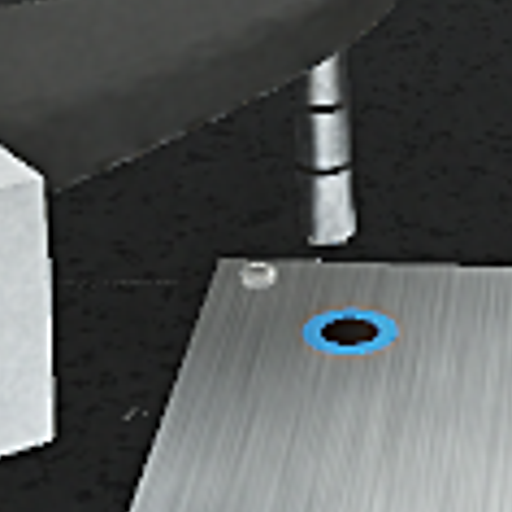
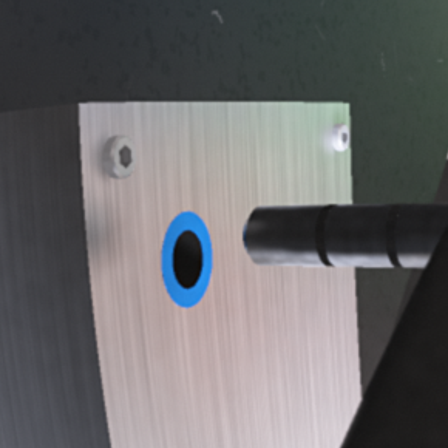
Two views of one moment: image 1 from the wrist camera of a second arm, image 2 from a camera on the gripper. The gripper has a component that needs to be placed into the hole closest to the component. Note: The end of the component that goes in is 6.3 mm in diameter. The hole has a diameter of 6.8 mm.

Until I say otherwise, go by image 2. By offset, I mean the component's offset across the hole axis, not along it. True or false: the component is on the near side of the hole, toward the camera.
True
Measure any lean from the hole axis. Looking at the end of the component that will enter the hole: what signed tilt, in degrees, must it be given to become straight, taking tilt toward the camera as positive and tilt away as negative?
1.9°
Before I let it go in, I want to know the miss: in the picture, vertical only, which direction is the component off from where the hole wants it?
Up
